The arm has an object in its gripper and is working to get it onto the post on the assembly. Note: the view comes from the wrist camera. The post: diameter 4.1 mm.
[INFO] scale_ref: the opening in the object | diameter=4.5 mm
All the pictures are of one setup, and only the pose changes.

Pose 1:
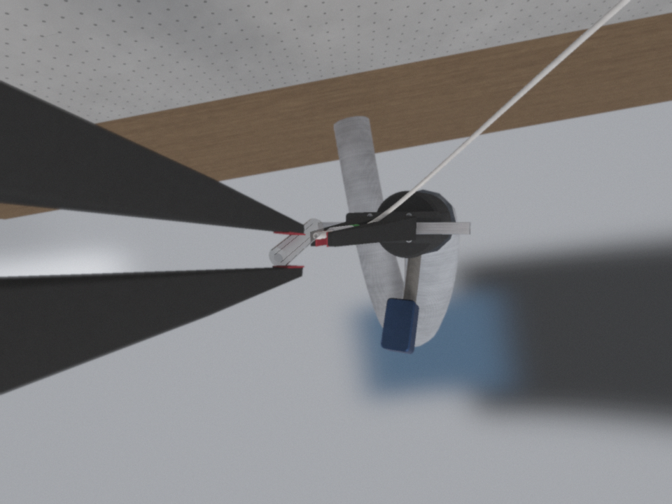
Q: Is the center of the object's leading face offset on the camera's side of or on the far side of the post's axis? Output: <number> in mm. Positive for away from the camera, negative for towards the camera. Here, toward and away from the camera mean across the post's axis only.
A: -2.4
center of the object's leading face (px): (315, 226)
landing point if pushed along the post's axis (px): (318, 226)
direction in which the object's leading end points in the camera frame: [0.38, -0.41, 0.83]

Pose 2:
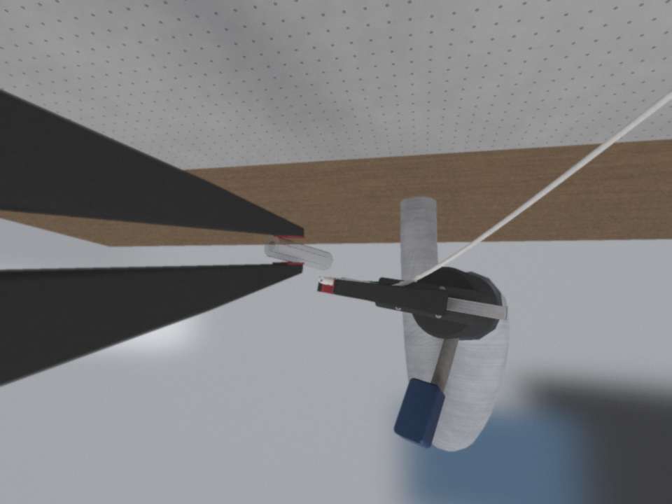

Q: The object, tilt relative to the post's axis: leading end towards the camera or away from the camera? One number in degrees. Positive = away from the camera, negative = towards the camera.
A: -3.5

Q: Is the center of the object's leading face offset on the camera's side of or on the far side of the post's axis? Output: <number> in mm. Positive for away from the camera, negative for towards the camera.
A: -0.8
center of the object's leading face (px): (325, 261)
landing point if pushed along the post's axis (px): (326, 261)
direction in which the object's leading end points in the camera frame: [0.60, 0.19, 0.77]

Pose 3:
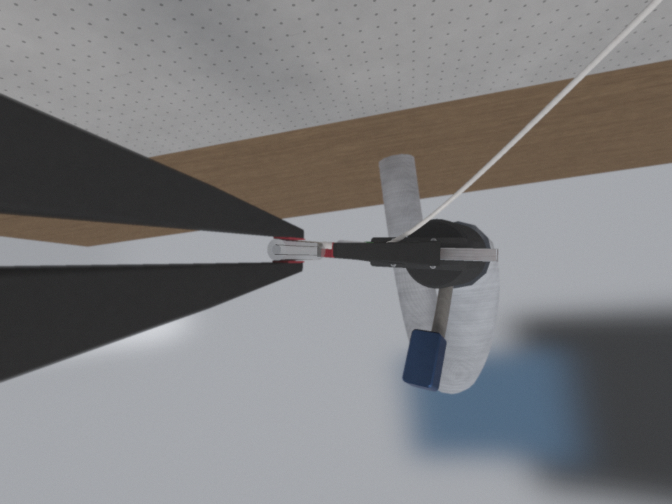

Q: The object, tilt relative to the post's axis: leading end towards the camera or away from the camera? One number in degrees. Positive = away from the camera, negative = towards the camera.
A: 7.7

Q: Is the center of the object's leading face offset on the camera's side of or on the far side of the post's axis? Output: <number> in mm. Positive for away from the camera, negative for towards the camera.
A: 0.0
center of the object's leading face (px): (317, 251)
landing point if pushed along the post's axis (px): (320, 251)
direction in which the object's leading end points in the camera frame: [0.42, 0.01, 0.91]

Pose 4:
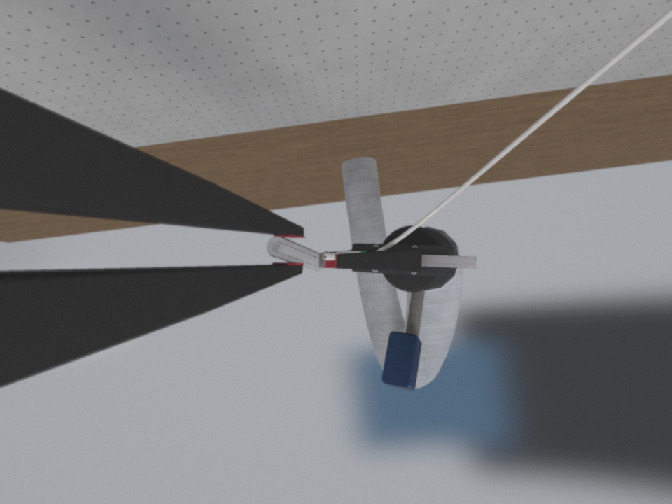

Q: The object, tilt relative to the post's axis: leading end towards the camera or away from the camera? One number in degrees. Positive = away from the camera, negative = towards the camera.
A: -1.7

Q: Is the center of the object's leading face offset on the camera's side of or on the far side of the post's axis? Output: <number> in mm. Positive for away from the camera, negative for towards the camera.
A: 0.5
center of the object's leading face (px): (318, 262)
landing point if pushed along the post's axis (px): (324, 262)
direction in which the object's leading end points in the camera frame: [0.44, 0.21, 0.87]

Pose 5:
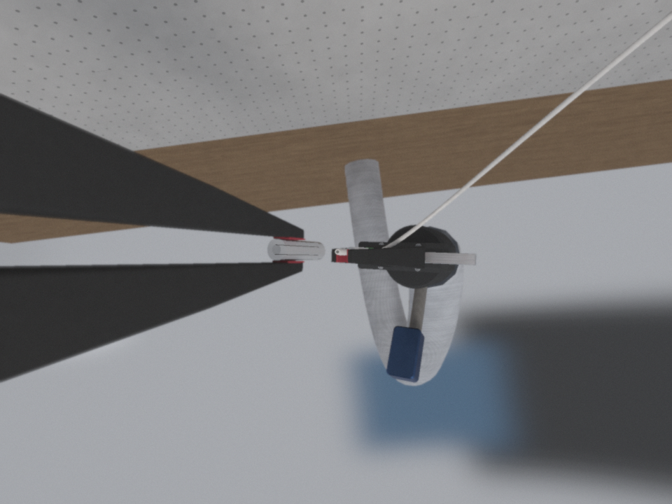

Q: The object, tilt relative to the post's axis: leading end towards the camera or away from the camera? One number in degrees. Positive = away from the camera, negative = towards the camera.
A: 0.0

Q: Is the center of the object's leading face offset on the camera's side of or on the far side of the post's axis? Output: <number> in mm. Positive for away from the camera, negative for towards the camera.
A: 0.0
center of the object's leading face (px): (317, 251)
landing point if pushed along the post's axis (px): (337, 251)
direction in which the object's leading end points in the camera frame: [0.42, 0.01, 0.91]

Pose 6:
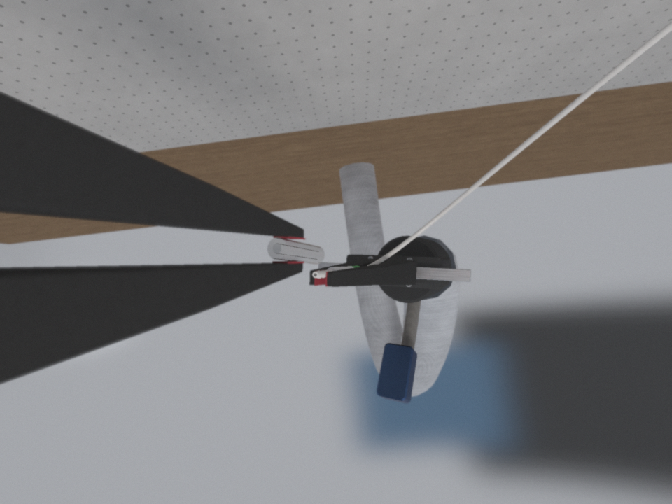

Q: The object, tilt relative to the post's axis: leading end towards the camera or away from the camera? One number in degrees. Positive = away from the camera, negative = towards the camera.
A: 1.0

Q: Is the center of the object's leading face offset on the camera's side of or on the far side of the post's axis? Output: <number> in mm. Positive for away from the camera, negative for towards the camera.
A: -2.0
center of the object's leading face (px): (316, 255)
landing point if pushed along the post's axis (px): (317, 255)
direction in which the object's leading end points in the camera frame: [0.41, 0.09, 0.91]

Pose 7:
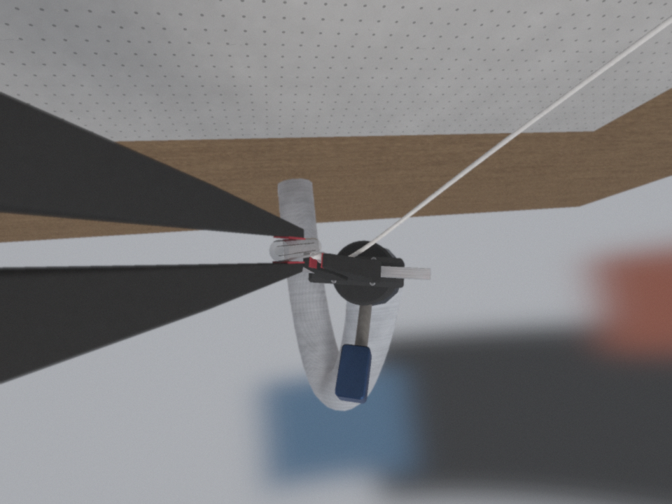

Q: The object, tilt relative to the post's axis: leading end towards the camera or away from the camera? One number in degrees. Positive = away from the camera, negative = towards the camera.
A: -4.2
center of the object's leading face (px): (313, 246)
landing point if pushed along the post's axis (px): (315, 247)
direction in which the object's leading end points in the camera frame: [0.33, -0.06, 0.94]

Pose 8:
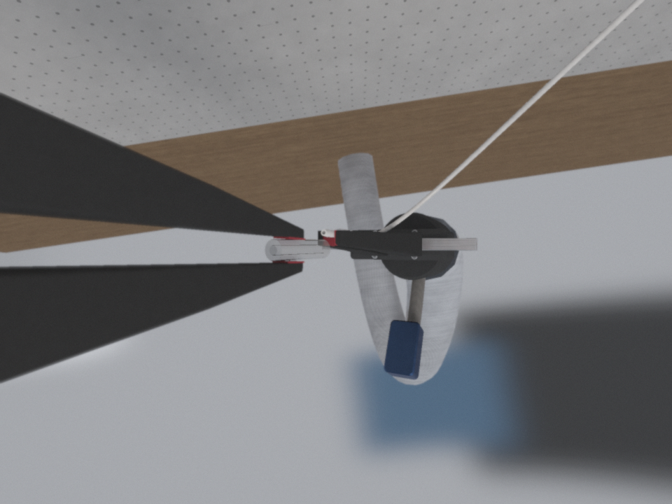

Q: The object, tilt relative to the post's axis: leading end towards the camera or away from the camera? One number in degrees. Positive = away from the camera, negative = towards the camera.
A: -7.8

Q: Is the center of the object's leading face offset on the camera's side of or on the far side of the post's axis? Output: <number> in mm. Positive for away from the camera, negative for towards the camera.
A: -0.7
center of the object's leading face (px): (322, 248)
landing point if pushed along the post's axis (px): (323, 248)
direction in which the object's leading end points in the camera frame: [0.54, -0.02, 0.84]
